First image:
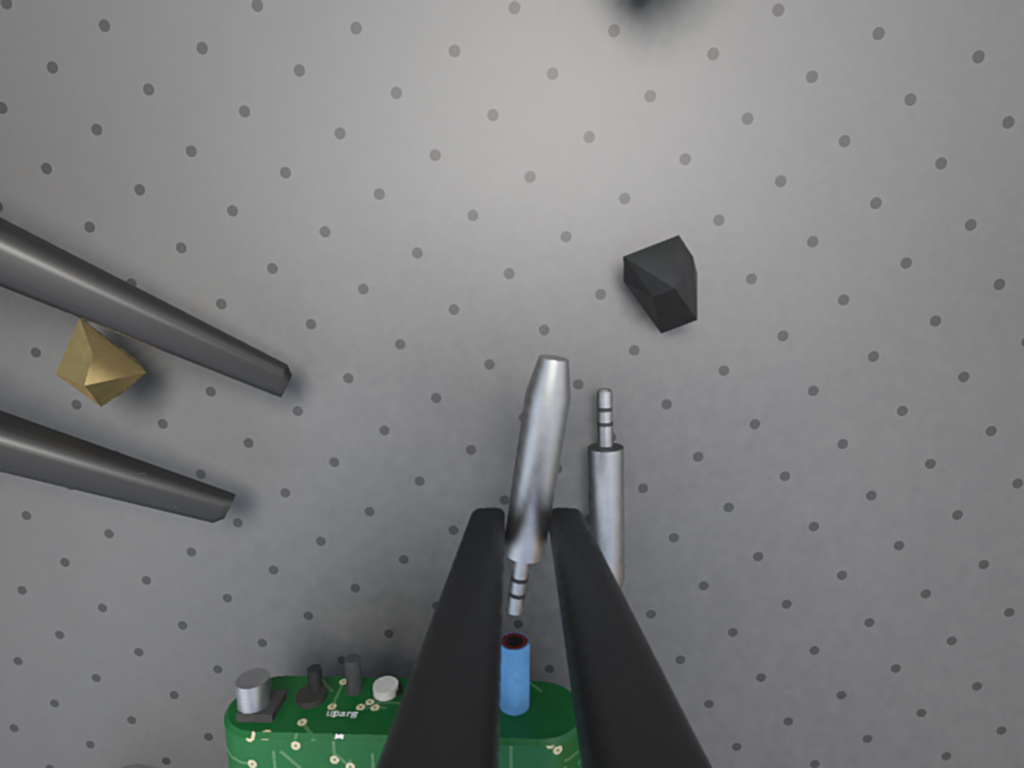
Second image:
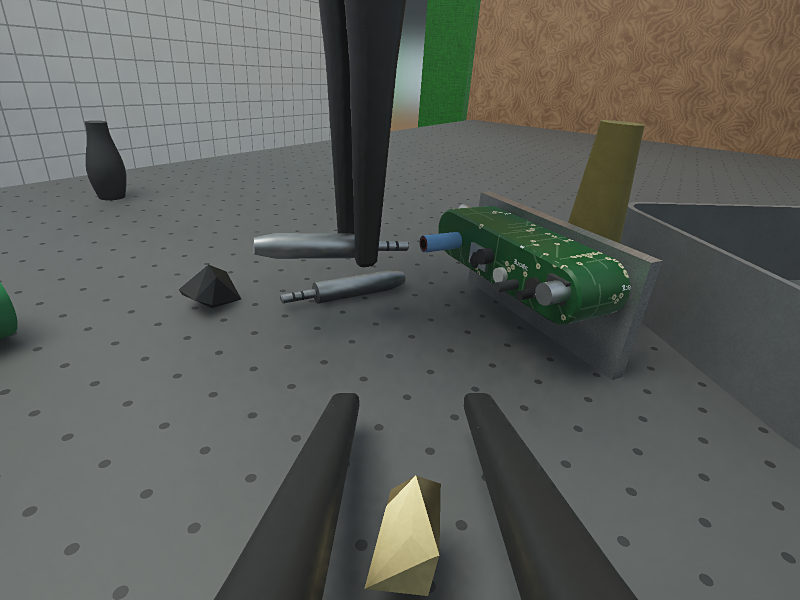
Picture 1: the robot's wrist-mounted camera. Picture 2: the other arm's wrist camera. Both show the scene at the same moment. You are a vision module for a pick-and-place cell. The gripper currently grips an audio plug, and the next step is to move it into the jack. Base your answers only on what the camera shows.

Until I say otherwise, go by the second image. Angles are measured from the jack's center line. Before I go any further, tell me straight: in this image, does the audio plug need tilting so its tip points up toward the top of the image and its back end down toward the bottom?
Yes
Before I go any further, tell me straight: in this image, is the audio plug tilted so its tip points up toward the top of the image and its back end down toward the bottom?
No
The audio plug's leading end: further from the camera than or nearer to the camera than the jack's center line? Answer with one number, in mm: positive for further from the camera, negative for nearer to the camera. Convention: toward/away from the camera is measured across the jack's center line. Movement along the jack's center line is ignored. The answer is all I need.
0
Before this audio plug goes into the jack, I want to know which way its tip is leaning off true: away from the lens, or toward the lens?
Toward the lens
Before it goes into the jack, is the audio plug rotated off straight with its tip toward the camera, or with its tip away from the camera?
It's rotated with its tip toward the camera.
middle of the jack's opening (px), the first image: (514, 640)
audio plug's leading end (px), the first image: (514, 612)
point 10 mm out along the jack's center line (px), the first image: (514, 596)
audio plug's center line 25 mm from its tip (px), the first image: (531, 501)
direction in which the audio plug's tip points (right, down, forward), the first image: [-0.13, 0.96, 0.26]
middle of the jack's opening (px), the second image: (423, 244)
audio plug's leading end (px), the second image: (407, 246)
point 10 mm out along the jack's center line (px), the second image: (399, 247)
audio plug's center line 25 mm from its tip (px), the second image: (340, 246)
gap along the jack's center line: 7 mm
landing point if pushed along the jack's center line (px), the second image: (423, 244)
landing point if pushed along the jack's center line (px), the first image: (514, 641)
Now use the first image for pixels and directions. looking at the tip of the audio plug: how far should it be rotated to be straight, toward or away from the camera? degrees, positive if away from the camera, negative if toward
-4°
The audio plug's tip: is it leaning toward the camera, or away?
away
